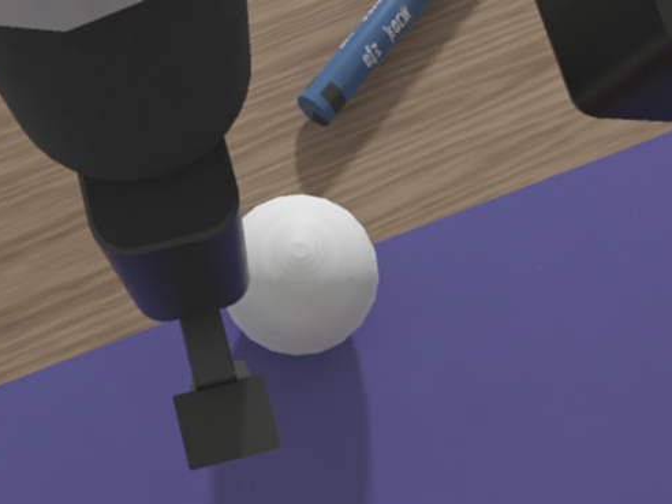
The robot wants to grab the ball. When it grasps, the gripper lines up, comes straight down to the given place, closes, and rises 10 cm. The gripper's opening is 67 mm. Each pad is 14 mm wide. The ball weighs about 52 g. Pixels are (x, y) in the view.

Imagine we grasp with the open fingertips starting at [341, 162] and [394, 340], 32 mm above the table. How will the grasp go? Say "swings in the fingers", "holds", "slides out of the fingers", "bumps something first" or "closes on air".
slides out of the fingers
